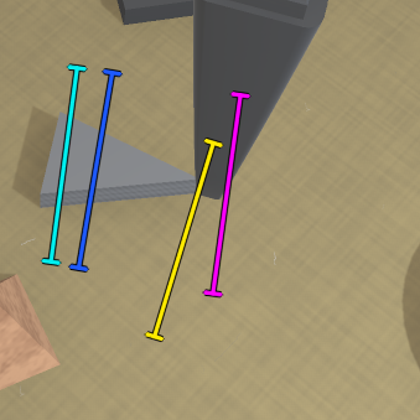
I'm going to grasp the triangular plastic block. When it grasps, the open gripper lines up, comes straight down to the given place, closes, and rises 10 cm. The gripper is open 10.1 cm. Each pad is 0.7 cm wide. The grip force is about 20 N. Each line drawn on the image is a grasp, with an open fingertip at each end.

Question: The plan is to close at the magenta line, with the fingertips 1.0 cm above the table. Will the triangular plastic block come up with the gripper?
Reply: No.
